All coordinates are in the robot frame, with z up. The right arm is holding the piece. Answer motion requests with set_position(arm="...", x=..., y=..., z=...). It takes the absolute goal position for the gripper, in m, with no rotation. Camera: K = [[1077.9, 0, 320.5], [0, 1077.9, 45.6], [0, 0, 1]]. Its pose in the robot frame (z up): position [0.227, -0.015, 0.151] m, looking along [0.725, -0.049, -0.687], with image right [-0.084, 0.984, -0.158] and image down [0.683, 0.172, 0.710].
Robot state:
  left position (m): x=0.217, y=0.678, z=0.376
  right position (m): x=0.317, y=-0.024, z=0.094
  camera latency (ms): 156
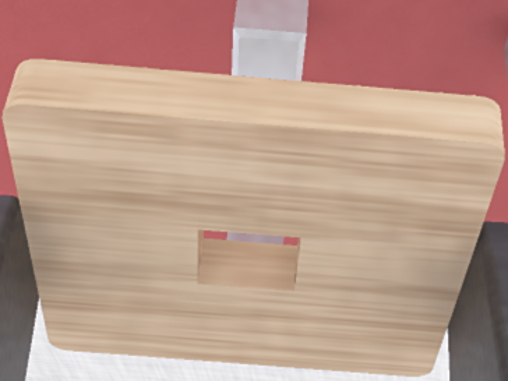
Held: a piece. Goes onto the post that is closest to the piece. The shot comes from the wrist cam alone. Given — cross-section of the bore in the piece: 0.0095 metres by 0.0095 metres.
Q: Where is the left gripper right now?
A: x=0.217, y=0.678, z=0.376
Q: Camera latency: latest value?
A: 156 ms
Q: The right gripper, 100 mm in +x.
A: set_position(arm="right", x=0.417, y=-0.024, z=0.094)
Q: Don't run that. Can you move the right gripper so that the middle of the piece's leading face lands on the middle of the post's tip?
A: set_position(arm="right", x=0.317, y=-0.026, z=0.073)
